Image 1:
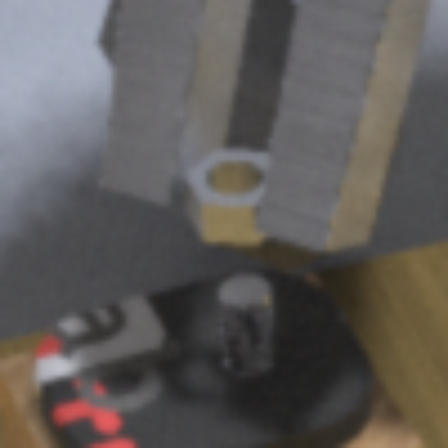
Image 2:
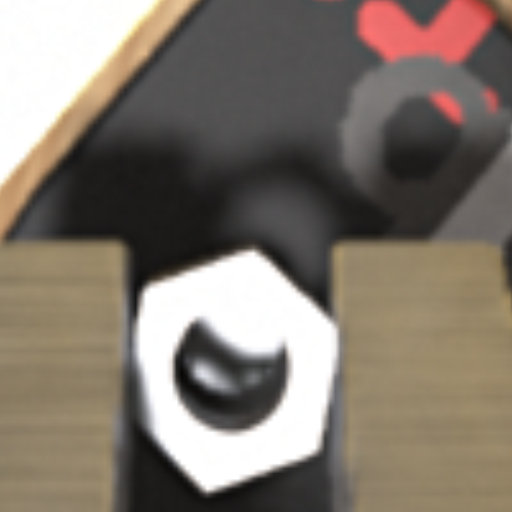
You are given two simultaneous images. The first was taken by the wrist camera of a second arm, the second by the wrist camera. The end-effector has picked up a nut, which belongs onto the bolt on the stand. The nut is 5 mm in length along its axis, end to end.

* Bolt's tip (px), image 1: (244,290)
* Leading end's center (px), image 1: (237,217)
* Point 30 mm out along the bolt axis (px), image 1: (231,54)
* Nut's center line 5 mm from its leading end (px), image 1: (234,178)
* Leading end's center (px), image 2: (231,352)
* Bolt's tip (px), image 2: (231,336)
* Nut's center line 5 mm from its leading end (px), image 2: (231,369)
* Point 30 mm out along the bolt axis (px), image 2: (231,447)
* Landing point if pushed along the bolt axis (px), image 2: (231,320)
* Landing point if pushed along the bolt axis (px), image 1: (241,294)
